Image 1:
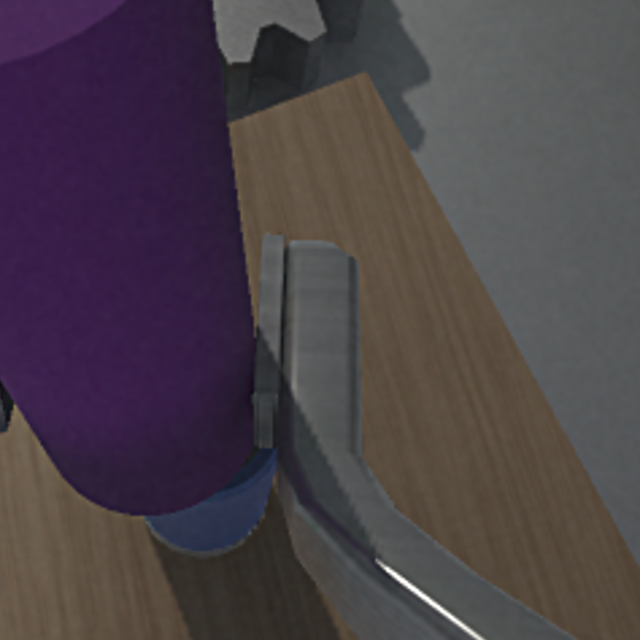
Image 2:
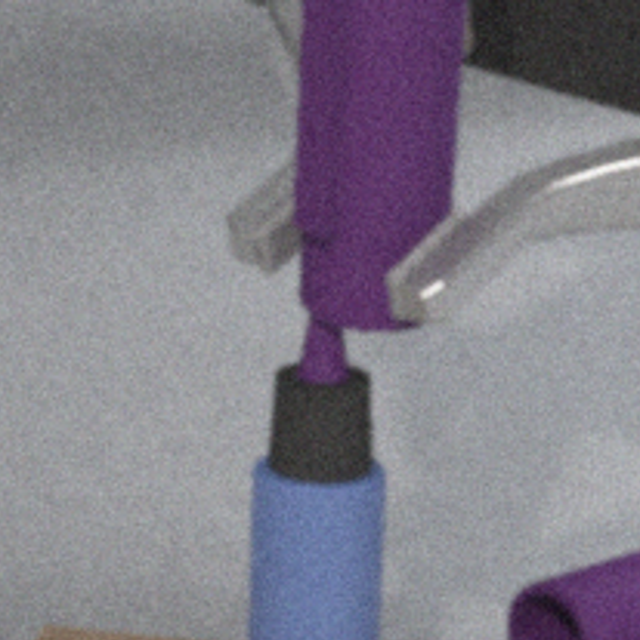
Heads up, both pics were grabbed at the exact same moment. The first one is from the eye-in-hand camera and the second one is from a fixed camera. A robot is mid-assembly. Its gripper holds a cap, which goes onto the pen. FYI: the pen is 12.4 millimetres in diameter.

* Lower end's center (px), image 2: [372, 302]
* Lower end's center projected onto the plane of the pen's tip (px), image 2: [371, 312]
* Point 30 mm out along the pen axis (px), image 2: [335, 54]
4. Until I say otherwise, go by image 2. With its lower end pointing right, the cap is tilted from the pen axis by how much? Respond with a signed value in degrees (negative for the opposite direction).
-1
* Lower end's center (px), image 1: [150, 401]
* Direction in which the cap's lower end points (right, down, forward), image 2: [-0.07, 0.83, 0.56]
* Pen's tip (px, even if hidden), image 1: [202, 357]
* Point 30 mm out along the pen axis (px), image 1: [202, 215]
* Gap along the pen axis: 1.3 mm
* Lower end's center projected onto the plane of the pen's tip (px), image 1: [151, 405]
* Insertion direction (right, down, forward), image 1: [0.02, 0.46, 0.89]
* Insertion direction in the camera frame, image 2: [-0.05, 0.90, 0.43]
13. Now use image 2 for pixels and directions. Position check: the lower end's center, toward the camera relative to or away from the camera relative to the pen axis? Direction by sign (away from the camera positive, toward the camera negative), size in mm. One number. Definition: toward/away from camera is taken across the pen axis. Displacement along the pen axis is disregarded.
1.2
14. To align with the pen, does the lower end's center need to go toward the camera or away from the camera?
Toward
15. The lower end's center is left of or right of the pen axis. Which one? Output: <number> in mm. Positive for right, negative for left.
5.3
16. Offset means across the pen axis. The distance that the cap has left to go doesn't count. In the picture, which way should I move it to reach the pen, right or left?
left
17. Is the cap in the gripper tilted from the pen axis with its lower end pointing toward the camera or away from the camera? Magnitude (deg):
Away, 8°
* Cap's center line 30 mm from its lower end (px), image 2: [386, 54]
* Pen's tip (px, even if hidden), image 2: [325, 313]
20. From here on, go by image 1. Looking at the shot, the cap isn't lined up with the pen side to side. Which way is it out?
Left
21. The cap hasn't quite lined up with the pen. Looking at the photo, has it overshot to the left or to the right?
It has overshot to the left.
